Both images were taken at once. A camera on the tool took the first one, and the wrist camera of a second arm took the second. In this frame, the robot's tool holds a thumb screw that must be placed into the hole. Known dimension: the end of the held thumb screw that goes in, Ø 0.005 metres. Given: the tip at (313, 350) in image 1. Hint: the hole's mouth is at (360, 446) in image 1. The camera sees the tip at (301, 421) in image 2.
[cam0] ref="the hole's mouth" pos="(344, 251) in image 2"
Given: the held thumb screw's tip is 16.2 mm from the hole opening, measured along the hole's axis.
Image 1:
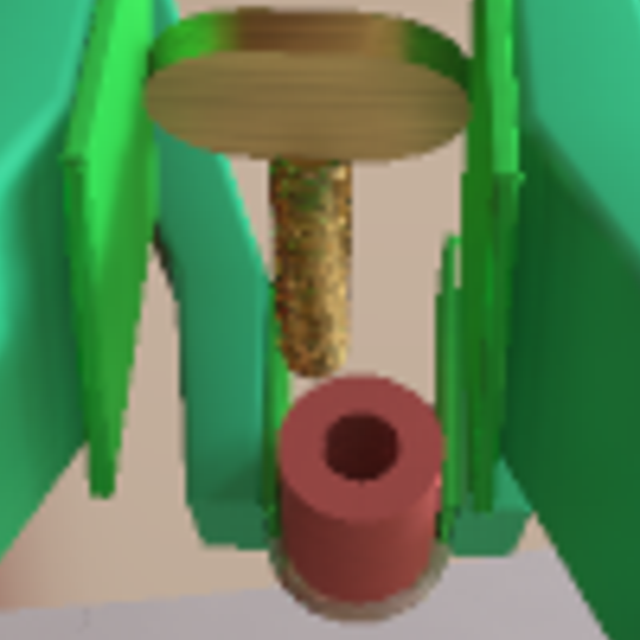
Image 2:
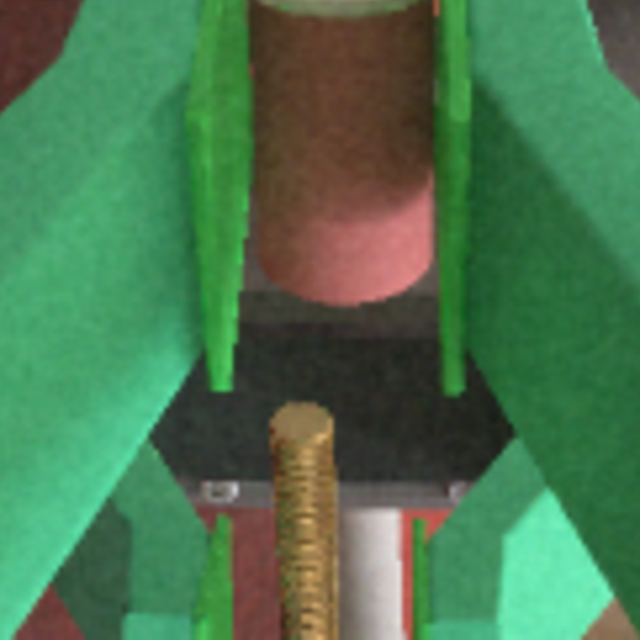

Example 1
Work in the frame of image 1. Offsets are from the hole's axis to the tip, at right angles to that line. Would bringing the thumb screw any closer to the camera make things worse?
No

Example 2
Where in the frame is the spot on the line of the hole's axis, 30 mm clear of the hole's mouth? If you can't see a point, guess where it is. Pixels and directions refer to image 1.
(364, 296)

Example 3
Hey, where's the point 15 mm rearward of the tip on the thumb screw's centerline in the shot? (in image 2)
(306, 546)

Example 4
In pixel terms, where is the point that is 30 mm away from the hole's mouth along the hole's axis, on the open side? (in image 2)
(349, 524)

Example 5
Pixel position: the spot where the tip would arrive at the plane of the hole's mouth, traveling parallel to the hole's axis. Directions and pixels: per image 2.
(296, 264)

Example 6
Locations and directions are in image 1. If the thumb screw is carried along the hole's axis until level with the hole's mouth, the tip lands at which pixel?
(316, 426)
